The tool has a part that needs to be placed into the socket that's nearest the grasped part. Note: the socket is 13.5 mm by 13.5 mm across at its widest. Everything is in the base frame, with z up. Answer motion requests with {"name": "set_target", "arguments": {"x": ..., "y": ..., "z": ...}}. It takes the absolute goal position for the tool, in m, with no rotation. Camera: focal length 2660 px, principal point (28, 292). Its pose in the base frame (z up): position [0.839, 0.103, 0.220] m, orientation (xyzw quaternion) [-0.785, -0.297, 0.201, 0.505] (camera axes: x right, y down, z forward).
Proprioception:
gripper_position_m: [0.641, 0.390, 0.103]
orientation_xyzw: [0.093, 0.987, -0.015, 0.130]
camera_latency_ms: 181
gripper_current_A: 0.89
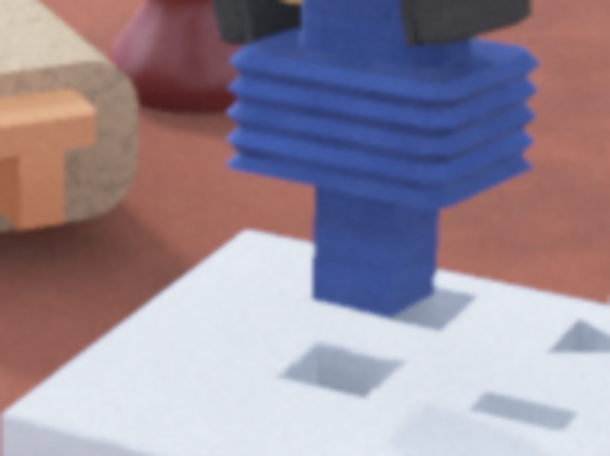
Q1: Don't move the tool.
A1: {"name": "set_target", "arguments": {"x": 0.641, "y": 0.390, "z": 0.103}}
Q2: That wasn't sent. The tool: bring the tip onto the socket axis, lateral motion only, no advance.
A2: {"name": "set_target", "arguments": {"x": 0.637, "y": 0.389, "z": 0.103}}
